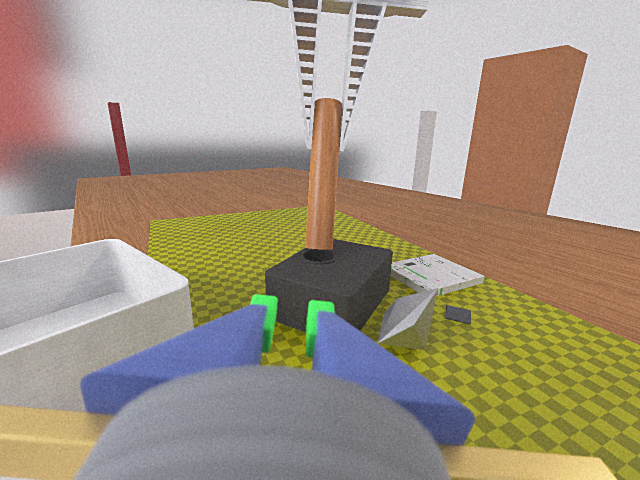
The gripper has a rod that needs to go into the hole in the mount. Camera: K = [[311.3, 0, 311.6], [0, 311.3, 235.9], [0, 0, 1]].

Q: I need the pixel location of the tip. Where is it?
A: [318, 248]
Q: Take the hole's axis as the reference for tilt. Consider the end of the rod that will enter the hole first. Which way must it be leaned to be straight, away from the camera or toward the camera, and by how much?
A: Away from the camera, 16°
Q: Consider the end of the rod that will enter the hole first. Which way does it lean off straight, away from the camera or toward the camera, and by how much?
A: Toward the camera, 16°
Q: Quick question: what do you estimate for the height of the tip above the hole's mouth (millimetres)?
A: 4.3 mm
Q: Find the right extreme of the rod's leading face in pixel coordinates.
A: [332, 249]
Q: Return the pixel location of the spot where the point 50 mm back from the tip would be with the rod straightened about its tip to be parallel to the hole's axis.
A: [320, 185]
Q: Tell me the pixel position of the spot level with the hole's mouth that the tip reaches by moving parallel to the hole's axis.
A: [318, 253]
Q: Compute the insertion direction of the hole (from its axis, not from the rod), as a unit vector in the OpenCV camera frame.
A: [-0.01, 0.95, 0.31]
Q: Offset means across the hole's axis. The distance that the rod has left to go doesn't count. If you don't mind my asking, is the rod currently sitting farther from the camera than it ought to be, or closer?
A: farther
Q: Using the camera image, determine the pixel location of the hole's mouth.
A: [319, 255]
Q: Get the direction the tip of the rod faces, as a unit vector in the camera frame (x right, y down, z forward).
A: [-0.06, 1.00, 0.03]
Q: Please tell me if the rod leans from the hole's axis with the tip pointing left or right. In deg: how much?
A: Left, 2 degrees
